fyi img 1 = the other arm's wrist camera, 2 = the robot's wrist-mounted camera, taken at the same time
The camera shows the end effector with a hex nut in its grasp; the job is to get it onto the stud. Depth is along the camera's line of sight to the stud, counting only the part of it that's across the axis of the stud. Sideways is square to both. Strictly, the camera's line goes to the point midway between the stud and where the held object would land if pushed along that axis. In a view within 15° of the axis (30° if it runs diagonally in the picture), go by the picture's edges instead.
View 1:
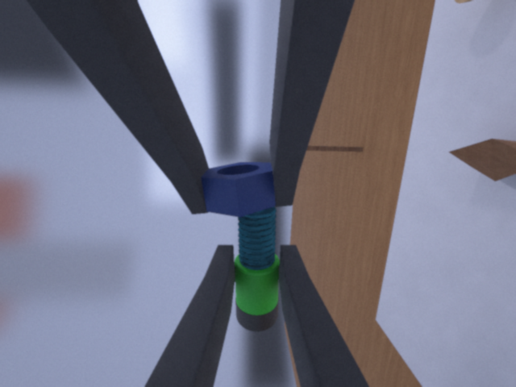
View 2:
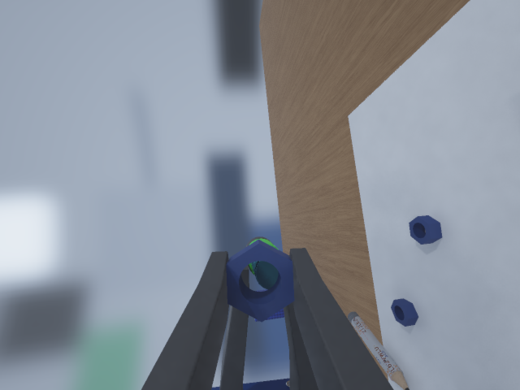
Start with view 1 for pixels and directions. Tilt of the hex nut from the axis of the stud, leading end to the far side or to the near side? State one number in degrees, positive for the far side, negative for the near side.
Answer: 0
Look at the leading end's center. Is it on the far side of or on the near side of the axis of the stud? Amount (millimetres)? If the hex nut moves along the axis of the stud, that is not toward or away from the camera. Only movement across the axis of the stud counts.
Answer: far side, 1 mm
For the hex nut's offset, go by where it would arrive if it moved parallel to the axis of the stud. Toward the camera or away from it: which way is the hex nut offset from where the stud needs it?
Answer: Away
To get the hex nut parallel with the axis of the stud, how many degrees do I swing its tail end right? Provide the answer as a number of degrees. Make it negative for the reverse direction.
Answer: 5
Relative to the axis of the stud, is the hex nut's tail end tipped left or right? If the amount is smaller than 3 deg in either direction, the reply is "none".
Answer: left
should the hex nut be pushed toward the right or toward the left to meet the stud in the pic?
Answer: toward the right
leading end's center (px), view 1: (242, 202)
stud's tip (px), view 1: (256, 207)
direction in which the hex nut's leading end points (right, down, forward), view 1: [0.10, 0.94, 0.32]
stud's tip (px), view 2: (272, 273)
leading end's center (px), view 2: (259, 272)
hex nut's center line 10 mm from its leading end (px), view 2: (260, 279)
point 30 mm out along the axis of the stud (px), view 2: (287, 298)
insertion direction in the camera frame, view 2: [-0.10, 0.06, 0.99]
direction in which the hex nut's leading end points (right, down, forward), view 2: [-0.01, 0.06, 1.00]
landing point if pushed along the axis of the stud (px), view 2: (259, 271)
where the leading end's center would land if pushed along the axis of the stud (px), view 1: (242, 206)
